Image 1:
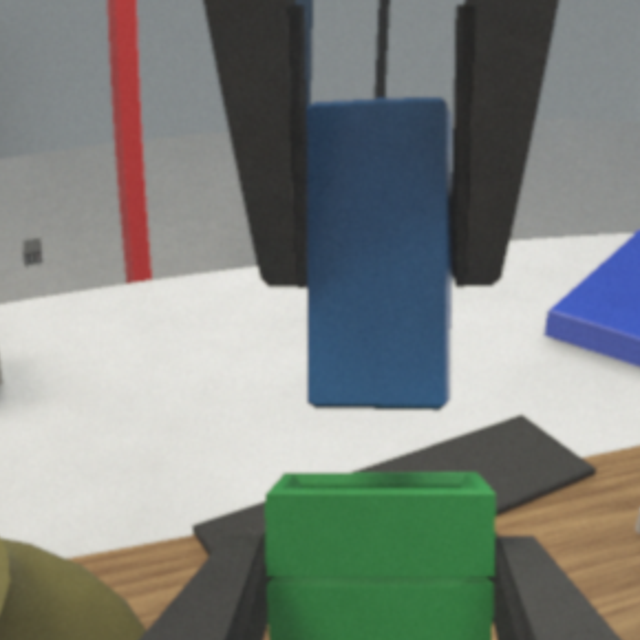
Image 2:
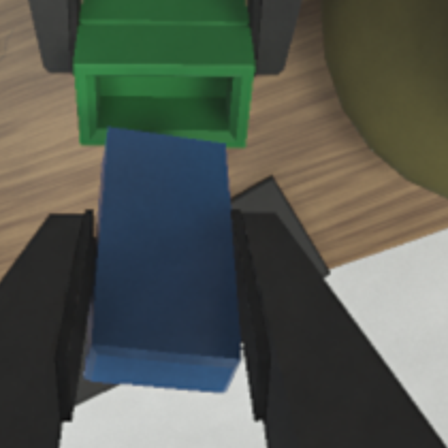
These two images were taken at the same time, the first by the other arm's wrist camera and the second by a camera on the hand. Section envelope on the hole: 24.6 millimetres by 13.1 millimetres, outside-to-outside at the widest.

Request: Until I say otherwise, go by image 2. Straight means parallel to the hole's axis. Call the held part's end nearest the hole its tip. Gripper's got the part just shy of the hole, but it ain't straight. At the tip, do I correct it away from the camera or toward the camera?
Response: Toward
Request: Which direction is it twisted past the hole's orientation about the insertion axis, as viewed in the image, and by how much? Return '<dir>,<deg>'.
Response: clockwise,10
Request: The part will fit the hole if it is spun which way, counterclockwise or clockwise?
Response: counterclockwise
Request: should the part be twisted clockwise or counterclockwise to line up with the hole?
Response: counterclockwise
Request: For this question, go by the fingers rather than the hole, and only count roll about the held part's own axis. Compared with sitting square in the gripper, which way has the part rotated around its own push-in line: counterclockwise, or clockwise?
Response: It has rotated clockwise, by 10 degrees.
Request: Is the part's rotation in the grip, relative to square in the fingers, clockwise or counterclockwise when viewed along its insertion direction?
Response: Clockwise
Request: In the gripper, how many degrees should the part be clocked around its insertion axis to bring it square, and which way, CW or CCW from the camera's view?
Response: 10° CCW
